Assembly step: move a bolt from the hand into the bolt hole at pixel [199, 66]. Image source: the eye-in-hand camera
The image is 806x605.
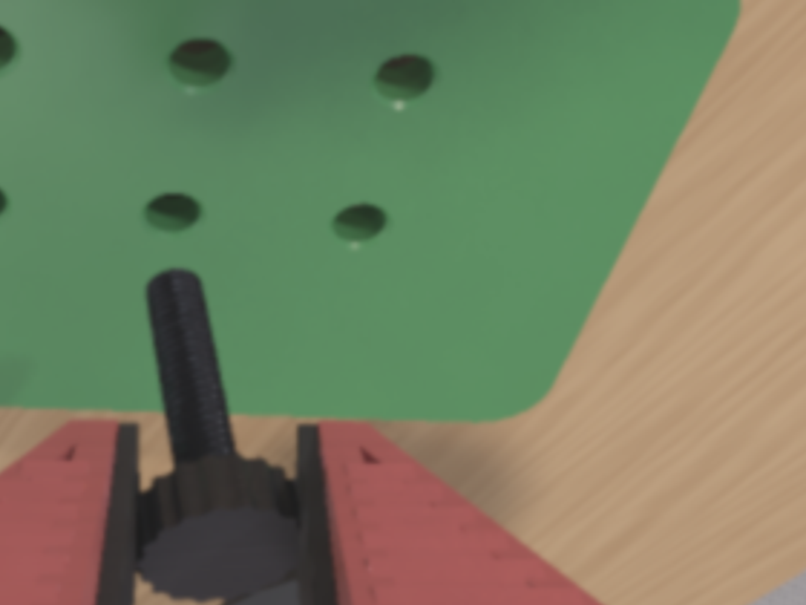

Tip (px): (173, 286)
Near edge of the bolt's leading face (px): (171, 267)
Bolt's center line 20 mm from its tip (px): (203, 452)
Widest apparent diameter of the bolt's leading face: 57 px
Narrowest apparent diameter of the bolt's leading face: 39 px
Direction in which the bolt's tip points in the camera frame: [-0.16, -0.65, 0.74]
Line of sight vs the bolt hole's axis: 39.0°
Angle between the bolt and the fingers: 22.2°
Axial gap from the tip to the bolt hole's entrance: 18.9 mm
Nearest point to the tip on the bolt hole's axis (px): (211, 193)
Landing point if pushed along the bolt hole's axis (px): (165, 158)

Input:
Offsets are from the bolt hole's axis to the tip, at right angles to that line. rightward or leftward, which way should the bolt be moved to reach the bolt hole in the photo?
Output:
rightward

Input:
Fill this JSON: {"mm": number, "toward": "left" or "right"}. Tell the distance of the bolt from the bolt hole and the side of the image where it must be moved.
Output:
{"mm": 4.4, "toward": "right"}

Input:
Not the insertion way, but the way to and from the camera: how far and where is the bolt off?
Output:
12.6 mm too far from the camera

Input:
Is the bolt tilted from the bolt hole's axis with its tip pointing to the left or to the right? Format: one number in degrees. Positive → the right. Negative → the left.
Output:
-5.4
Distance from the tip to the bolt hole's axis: 13.4 mm
